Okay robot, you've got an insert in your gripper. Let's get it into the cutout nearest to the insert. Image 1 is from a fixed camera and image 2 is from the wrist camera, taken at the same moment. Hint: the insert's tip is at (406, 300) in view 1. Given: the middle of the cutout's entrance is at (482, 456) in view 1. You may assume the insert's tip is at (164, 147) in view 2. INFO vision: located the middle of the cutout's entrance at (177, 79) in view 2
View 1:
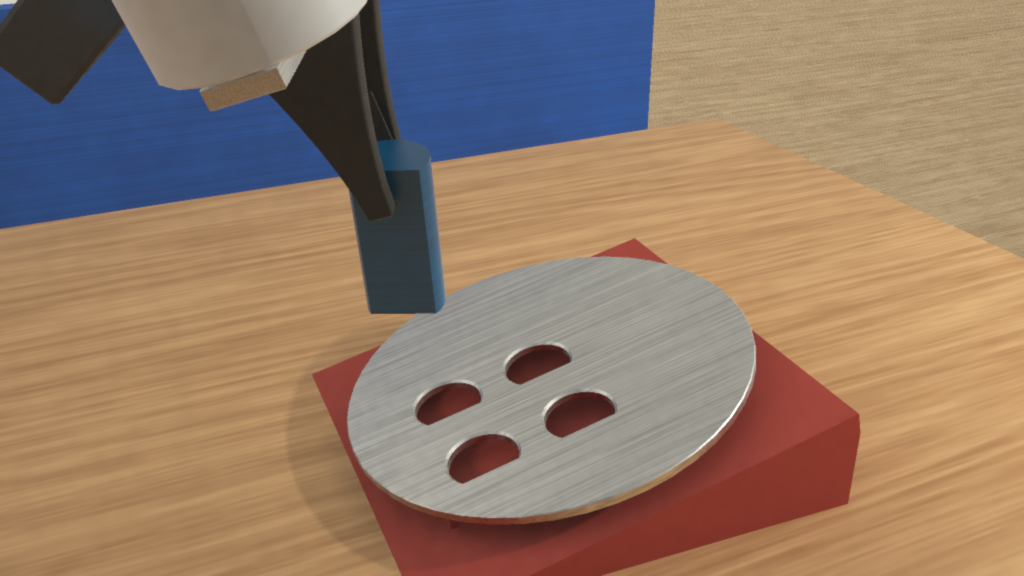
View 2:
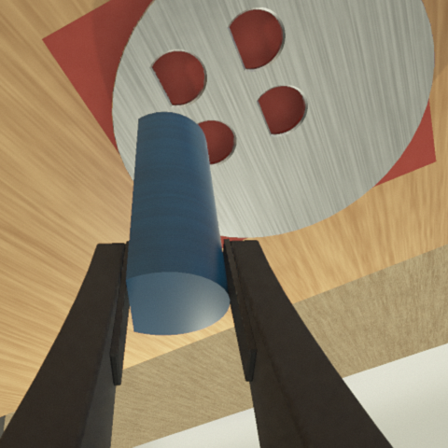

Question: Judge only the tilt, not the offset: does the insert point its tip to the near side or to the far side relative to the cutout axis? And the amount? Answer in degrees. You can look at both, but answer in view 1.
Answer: far side, 5 degrees

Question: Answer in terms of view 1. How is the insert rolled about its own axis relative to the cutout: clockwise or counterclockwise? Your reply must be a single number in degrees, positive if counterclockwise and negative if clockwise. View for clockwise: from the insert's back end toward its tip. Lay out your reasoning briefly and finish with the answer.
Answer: Across its tip, its midline runs from (368, 301) to (445, 300)
Matched to the cutout, that would run from (369, 311) to (443, 290)
So it's rolled about 26° clockwise
=> -26

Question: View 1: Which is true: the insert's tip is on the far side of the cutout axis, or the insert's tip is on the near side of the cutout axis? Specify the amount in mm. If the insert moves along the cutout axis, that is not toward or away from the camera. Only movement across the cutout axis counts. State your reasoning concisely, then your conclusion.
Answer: View 1: tip at (406, 300), cutout at (482, 456)
View 2: tip at (164, 147), cutout at (177, 79)
Let g be the gap along the axis, d the offset away from view 1's camera, and s the offset to the right in view 1
s ≈ -8.3 mm
In view 1 it looks 57.0 mm out along the axis: 0.77 g + 0.63 d + 0.01 s = 57.0
In view 2 it looks -8.7 mm across the axis (right is positive): 1.0 d + 0.08 s = -8.7
Solving: g = 80.7 mm, d = -8.0 mm
=> near side, 8.0 mm

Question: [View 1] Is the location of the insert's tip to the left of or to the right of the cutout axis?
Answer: left

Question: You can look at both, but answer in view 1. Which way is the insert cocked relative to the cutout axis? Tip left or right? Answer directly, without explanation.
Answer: left

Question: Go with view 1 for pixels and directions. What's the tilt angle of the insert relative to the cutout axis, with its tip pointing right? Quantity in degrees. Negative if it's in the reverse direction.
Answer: -9
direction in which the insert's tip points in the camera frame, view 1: [0.05, 0.82, 0.57]
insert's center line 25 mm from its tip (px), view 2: (165, 206)
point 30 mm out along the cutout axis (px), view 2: (182, 102)
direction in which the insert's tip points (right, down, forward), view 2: [-0.03, -0.67, 0.74]
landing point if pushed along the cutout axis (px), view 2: (156, 69)
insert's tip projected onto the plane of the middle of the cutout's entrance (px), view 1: (466, 477)
